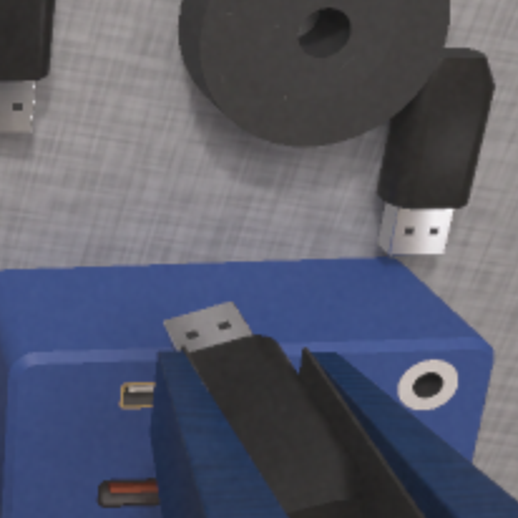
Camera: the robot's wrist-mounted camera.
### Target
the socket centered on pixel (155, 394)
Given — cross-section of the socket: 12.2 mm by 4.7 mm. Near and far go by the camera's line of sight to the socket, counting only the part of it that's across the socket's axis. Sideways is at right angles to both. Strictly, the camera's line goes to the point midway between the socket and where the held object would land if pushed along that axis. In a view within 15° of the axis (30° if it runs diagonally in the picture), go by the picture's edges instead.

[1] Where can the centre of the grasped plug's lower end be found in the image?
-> [200, 321]

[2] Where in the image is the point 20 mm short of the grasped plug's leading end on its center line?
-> [243, 398]

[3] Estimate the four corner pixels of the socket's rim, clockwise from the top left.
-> [124, 385], [187, 383], [185, 403], [122, 405]

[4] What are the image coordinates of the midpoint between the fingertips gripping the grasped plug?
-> [238, 388]

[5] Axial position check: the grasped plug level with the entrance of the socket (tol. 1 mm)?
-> no

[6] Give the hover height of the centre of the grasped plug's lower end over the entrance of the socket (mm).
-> 17.2

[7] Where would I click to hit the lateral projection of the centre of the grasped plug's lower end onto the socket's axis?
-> [189, 458]

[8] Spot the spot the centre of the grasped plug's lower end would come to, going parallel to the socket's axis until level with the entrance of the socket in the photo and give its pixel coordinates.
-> [163, 266]

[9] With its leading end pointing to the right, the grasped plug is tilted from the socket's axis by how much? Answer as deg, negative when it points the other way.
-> +3

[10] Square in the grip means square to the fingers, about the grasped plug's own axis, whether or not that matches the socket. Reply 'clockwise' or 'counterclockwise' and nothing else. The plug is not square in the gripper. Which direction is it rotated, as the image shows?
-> counterclockwise

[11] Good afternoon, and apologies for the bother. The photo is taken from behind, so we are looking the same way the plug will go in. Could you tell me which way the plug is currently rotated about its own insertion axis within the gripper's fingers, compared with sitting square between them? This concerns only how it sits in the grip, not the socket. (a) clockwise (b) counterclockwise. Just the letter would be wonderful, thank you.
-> b

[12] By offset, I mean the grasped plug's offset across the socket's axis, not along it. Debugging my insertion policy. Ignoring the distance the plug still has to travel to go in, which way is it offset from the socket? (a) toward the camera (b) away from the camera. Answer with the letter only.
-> a

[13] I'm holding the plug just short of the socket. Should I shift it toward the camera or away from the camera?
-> I should shift it away from the camera.

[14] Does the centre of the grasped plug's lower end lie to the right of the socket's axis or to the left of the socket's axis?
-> right

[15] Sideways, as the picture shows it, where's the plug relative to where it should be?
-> Too far right

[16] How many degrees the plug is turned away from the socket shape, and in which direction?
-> 20° counterclockwise
